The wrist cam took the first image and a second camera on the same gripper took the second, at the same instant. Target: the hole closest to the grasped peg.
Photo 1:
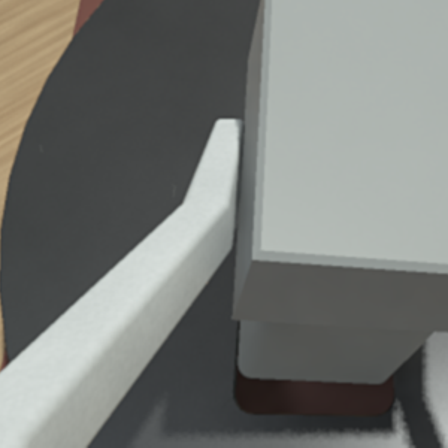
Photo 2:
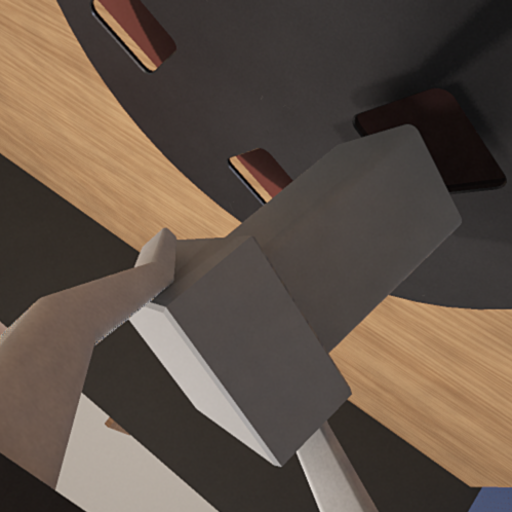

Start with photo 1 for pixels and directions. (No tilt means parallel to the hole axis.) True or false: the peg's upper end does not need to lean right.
true
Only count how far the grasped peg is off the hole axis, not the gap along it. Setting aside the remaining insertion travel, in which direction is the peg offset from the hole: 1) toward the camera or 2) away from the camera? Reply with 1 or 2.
2
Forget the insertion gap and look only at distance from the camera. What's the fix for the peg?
Move it toward the camera.
